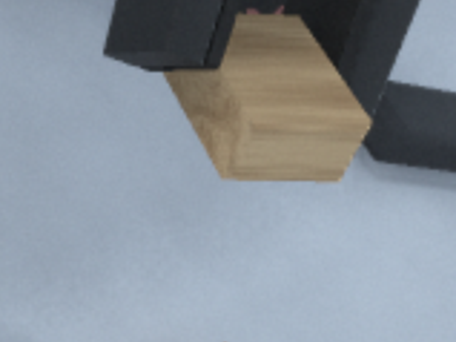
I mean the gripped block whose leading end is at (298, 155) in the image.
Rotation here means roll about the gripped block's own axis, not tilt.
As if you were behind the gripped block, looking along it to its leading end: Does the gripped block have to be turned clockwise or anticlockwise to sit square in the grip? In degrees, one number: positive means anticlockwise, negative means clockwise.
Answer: 18
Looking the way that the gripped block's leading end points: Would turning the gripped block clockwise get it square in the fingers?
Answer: no
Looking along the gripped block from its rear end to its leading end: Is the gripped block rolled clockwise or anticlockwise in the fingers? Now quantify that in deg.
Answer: 18 deg clockwise
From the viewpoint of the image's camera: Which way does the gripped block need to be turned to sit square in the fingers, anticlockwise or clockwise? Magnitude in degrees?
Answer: 18 deg clockwise
